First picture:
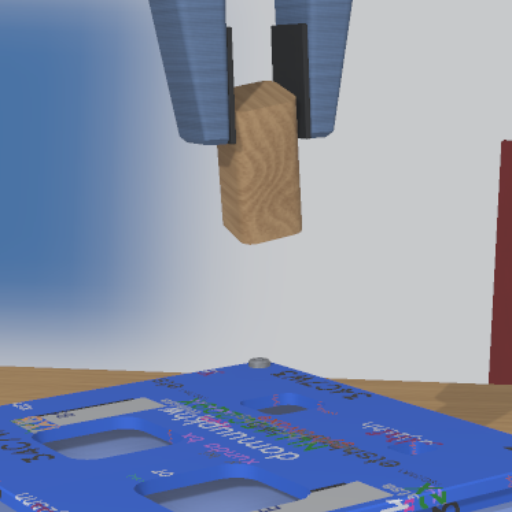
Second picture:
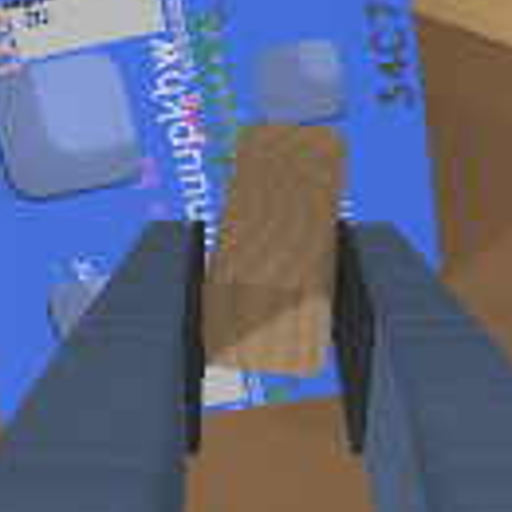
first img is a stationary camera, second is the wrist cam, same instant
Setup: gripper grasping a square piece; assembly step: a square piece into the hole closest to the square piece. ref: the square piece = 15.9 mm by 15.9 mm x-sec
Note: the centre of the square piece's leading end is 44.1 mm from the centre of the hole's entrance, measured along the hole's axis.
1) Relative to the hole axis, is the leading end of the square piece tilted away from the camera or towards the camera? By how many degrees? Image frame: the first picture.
away, 19°

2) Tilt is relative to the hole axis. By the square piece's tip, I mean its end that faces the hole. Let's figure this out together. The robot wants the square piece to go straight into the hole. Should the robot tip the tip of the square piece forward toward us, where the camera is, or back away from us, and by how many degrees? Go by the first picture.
Forward toward us, 19 degrees.

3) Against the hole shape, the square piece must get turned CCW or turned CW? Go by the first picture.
CCW

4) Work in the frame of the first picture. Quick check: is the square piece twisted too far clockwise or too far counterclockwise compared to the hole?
clockwise

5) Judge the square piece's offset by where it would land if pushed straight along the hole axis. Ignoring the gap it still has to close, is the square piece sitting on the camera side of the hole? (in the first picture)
Yes

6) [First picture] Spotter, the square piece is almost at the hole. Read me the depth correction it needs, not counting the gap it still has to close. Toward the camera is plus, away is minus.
-2.7 mm
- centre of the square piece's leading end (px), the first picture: (262, 226)
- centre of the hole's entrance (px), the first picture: (282, 403)
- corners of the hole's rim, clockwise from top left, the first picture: (233, 402), (290, 391), (331, 404), (273, 416)
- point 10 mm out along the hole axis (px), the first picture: (280, 363)
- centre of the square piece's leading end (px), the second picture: (292, 167)
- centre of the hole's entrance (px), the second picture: (300, 85)
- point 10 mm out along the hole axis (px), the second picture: (303, 98)
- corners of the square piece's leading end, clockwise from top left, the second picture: (239, 120), (348, 128), (342, 212), (241, 204)
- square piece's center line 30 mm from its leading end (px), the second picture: (268, 310)
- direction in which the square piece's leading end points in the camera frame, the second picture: [0.15, -0.72, 0.68]
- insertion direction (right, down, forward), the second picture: [0.00, -0.49, 0.87]
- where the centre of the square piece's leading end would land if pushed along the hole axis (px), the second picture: (279, 90)
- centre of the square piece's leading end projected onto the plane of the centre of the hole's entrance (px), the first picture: (269, 406)

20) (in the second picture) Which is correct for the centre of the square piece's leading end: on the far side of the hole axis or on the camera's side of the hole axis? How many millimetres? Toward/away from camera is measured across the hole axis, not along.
far side, 0.2 mm
